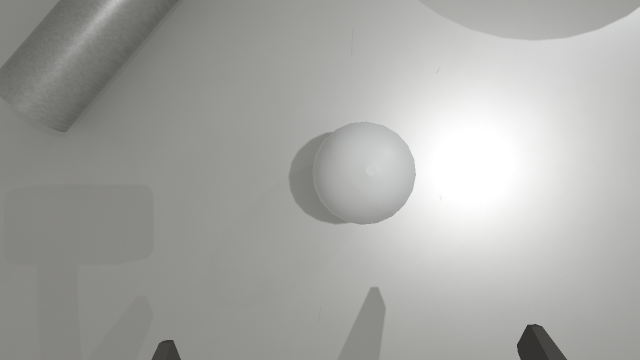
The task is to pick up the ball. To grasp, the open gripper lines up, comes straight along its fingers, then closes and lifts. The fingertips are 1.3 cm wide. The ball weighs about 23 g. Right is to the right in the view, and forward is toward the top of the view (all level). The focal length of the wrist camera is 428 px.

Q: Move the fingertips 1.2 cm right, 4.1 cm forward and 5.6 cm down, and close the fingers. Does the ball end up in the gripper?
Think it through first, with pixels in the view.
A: Open fingertips: [248, 199] and [480, 191]
Their height above the table: 1.9 cm
Way in: clear.
The fingers overlap it by 1.6 cm from their tips.
Width at the pads: 3.9 cm
Once gripped, the pads press on it about 20° from head-on.
Weight: about 23 g
Center of mass: [363, 173]
The pads can hold that.
Answer: Yes
